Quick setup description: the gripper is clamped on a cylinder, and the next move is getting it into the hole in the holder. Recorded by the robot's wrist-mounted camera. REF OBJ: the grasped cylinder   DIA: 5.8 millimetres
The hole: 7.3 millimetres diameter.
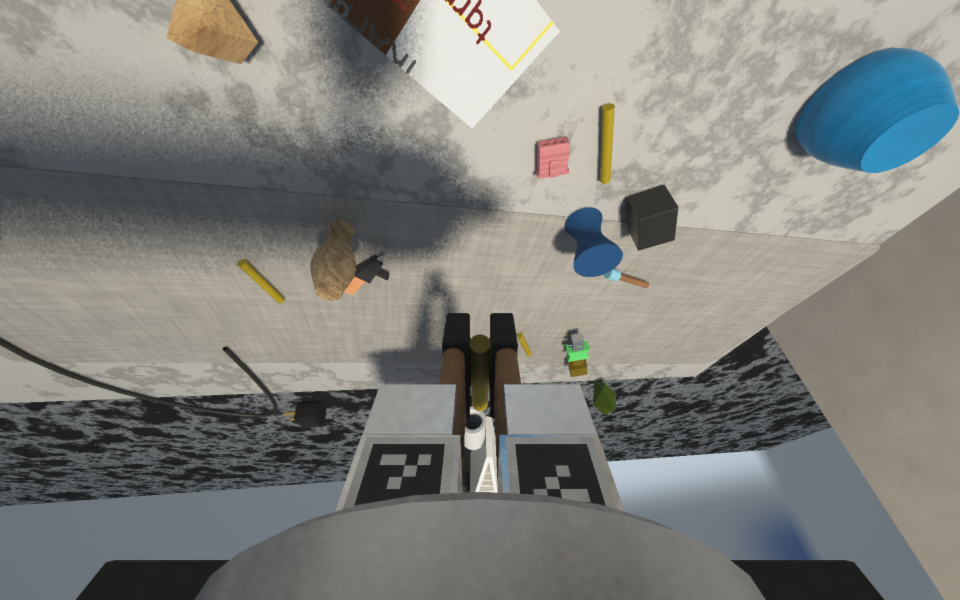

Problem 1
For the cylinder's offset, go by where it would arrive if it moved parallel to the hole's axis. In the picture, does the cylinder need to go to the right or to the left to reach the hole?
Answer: It needs to go to the left.
